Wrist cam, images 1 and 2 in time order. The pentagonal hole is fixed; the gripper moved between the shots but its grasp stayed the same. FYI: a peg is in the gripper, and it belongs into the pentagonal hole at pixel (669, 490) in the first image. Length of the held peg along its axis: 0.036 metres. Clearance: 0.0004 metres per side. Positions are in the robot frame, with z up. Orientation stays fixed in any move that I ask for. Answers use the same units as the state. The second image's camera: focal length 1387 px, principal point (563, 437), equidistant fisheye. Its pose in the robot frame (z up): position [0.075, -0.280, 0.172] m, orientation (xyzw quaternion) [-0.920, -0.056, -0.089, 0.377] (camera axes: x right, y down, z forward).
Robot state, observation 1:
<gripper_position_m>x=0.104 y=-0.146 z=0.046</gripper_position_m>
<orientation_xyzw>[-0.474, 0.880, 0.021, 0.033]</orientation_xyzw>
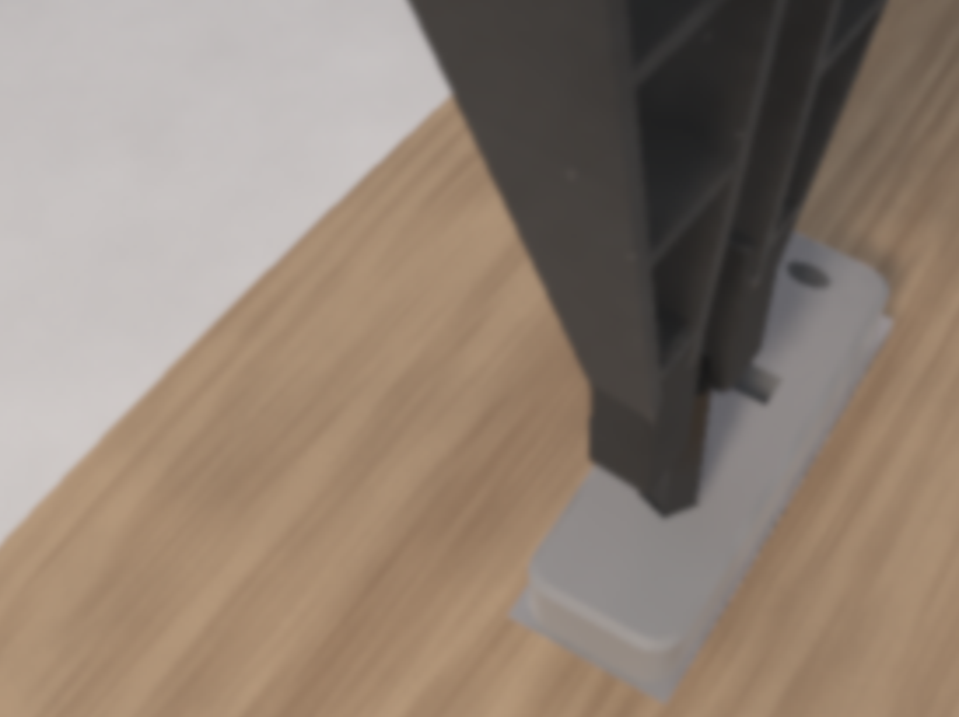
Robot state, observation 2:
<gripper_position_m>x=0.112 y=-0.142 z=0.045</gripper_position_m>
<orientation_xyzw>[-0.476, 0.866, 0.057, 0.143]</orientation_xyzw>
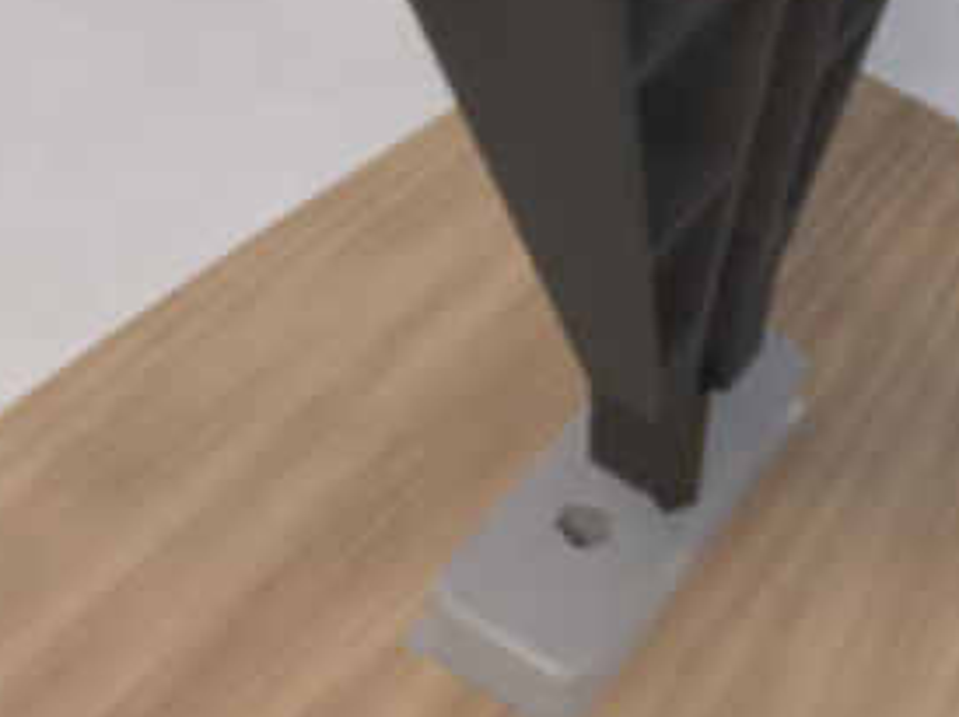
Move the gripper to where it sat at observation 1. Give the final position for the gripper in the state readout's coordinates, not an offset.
x=0.104 y=-0.146 z=0.046
